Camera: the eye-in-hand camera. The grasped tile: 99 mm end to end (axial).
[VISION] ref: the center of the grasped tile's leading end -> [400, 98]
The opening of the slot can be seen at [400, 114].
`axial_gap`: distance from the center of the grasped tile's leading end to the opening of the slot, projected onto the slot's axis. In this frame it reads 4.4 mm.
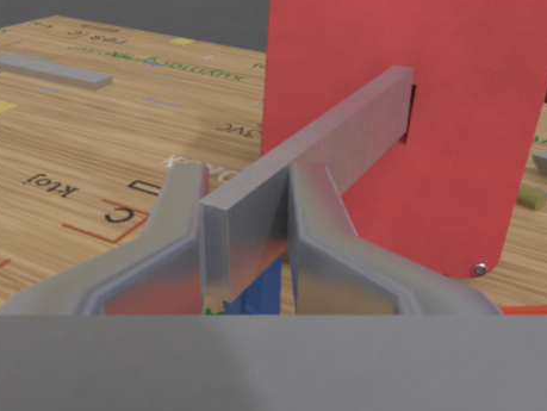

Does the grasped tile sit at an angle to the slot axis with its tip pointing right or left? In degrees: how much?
16° right
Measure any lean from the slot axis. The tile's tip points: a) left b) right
b
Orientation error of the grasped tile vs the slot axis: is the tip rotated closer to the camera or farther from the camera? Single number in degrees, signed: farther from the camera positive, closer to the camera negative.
-1
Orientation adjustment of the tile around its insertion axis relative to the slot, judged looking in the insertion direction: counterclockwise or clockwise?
clockwise
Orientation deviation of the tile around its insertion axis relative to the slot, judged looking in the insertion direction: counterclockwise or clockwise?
counterclockwise
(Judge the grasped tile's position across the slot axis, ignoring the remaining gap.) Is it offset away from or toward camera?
Toward
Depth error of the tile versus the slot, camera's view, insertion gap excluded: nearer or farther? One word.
nearer
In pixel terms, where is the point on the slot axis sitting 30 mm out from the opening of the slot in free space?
[395, 150]
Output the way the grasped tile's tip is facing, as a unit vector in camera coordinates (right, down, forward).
[0.53, -0.38, 0.76]
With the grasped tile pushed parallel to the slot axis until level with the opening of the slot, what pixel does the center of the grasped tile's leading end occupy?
[401, 94]
